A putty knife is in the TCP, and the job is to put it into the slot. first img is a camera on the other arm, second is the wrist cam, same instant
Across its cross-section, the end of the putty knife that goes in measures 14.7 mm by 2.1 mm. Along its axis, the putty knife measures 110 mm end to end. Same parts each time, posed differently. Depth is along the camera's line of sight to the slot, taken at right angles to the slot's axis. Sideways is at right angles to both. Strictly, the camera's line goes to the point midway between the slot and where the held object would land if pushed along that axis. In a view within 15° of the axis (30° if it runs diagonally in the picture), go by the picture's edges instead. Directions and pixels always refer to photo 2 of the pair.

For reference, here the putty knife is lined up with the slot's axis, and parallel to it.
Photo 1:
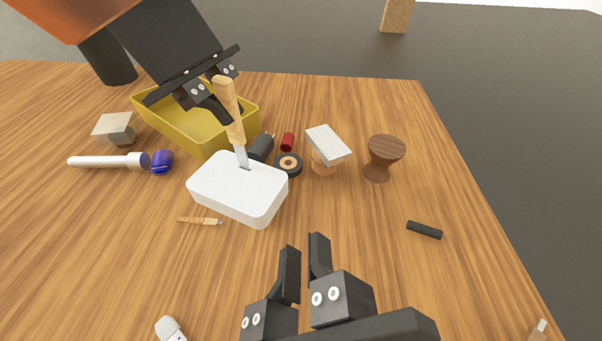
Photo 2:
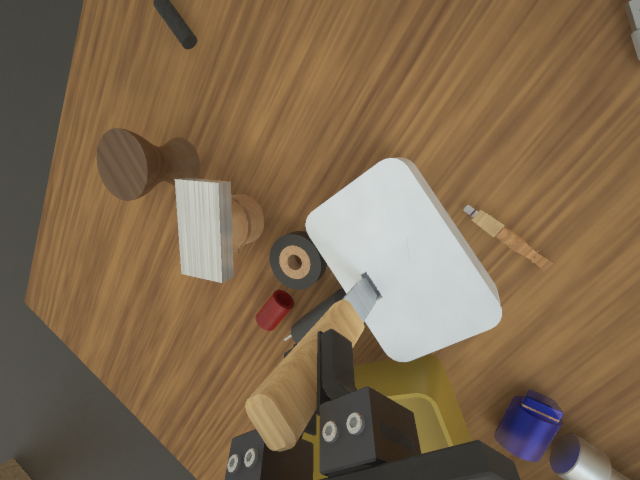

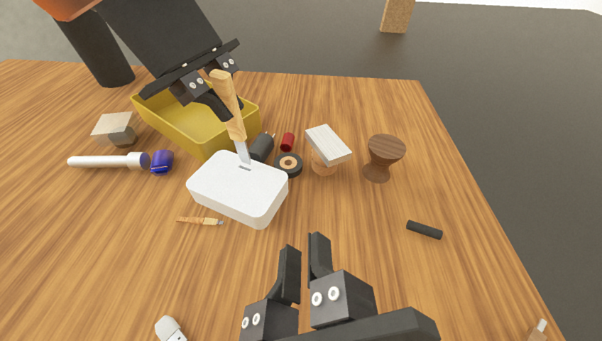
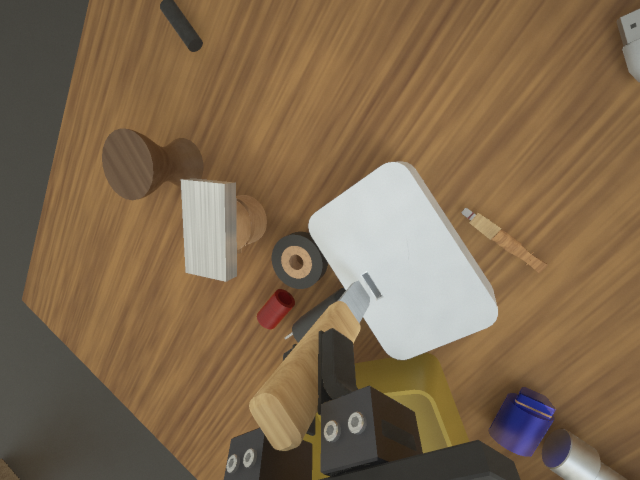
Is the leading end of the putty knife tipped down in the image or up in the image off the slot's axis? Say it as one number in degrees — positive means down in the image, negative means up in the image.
1
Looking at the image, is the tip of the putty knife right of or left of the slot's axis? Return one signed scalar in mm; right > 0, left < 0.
-3.0
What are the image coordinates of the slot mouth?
(371, 285)
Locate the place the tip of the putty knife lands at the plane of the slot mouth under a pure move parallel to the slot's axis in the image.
(366, 285)

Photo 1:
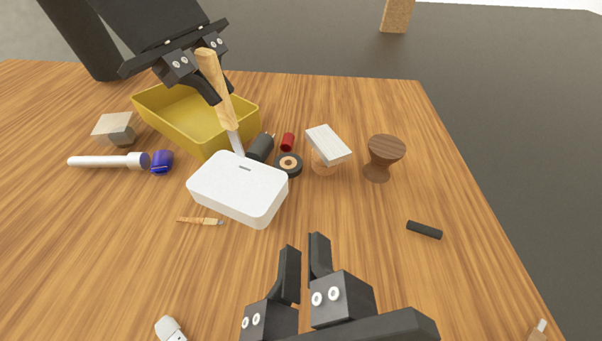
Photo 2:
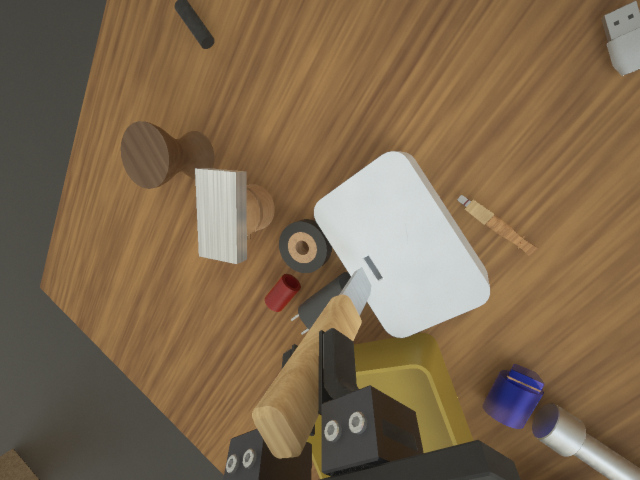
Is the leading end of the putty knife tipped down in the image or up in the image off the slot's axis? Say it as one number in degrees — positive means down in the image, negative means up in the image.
-5
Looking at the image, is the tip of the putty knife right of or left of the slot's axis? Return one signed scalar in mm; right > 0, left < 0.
1.7
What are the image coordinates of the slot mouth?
(372, 268)
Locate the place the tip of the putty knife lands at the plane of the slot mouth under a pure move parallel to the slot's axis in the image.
(375, 265)

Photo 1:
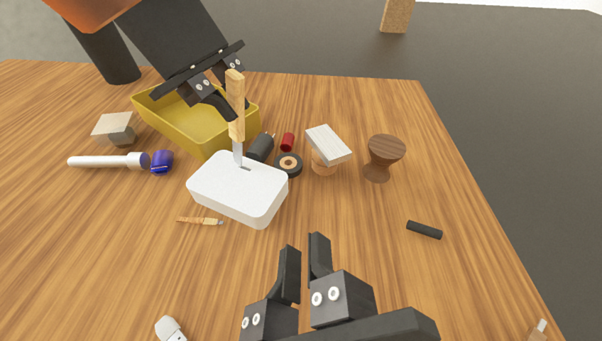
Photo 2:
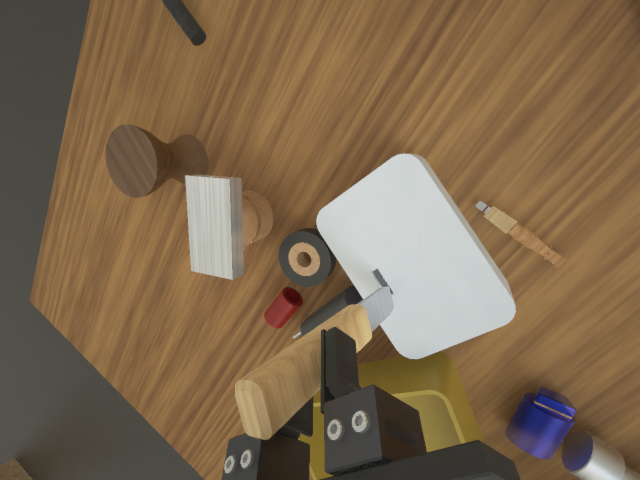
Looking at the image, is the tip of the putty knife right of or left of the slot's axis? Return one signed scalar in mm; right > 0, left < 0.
7.5
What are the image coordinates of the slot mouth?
(382, 282)
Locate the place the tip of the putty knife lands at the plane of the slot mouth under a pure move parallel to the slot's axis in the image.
(392, 293)

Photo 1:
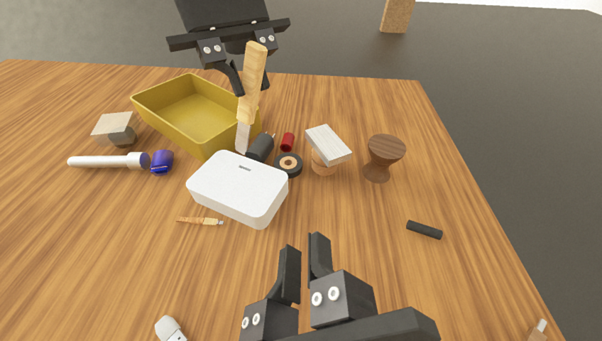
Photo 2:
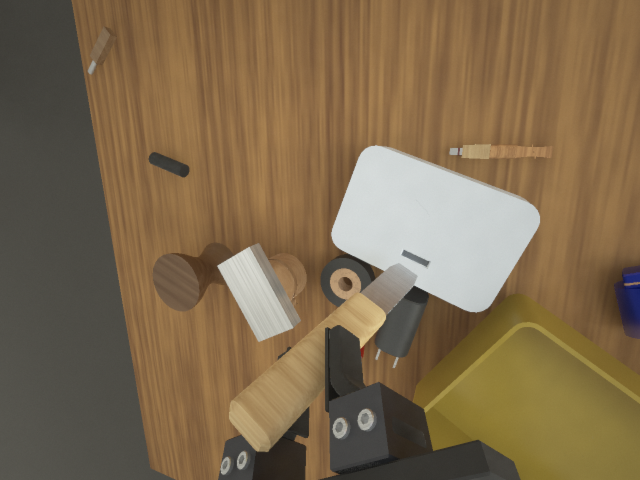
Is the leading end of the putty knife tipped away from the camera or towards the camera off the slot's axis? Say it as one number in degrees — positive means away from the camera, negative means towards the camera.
-16
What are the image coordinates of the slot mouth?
(414, 258)
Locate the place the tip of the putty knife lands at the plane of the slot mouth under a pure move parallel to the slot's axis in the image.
(415, 255)

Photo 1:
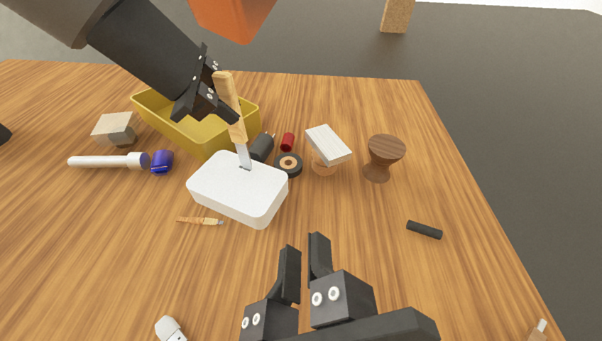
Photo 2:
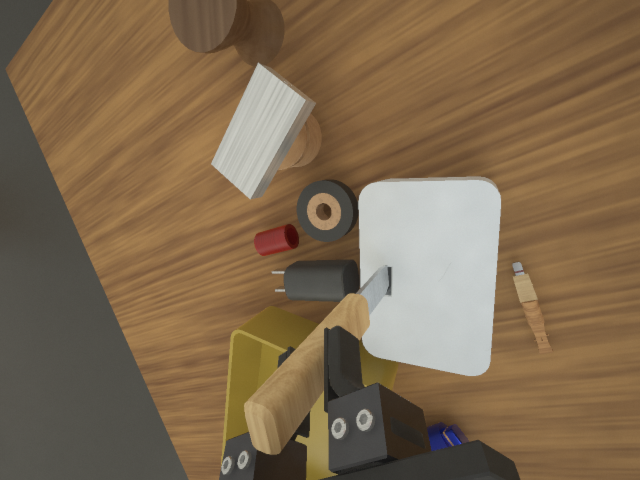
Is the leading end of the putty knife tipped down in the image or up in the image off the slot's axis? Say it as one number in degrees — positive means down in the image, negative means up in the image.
-6
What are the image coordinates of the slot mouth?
(387, 281)
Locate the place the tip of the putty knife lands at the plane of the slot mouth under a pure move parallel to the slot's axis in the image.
(387, 274)
